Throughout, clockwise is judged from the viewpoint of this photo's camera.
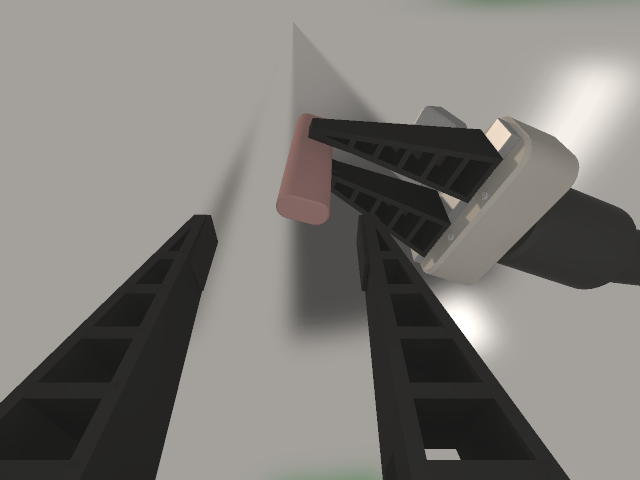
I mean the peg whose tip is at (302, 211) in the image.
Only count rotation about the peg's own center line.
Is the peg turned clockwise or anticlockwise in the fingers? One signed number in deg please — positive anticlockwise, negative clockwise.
6

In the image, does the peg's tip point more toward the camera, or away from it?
toward

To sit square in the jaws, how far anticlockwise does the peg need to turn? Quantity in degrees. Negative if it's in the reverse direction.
-6
